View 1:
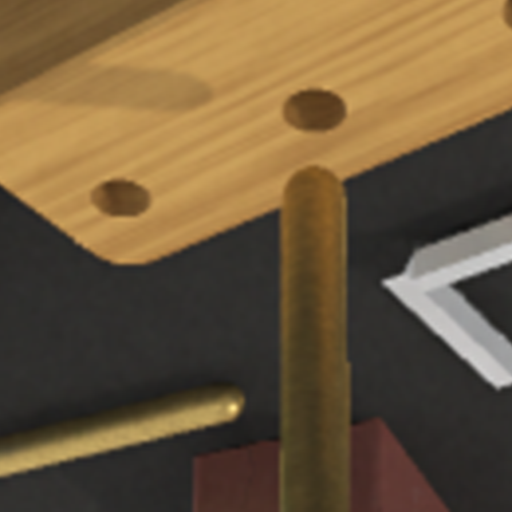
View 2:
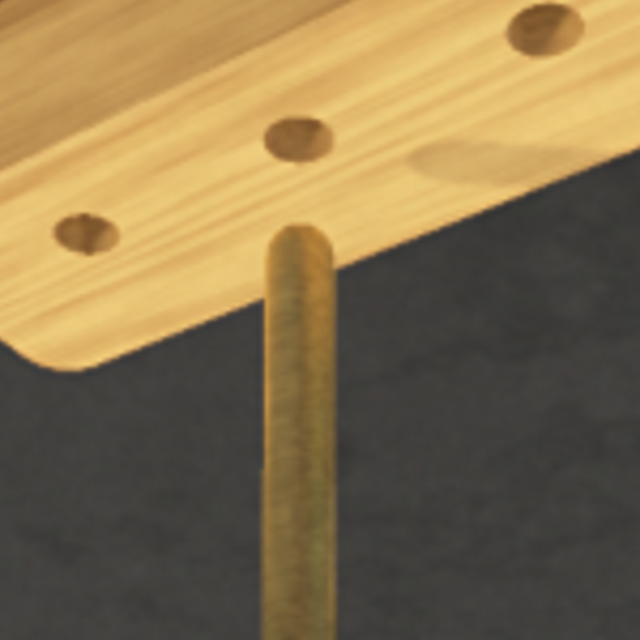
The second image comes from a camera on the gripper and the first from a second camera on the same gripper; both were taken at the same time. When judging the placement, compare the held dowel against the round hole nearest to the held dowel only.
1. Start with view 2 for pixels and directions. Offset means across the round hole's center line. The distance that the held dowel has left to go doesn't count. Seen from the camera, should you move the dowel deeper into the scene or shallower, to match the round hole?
Shallower
